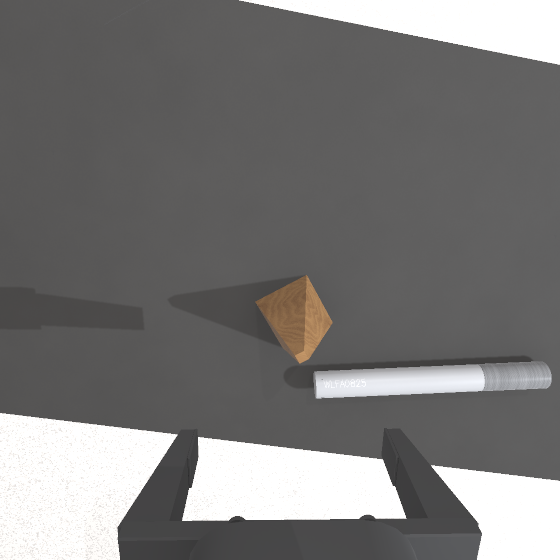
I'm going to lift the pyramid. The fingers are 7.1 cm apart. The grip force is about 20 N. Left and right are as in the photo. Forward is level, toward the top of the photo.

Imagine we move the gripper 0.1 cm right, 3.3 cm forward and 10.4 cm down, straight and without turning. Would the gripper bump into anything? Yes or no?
Yes
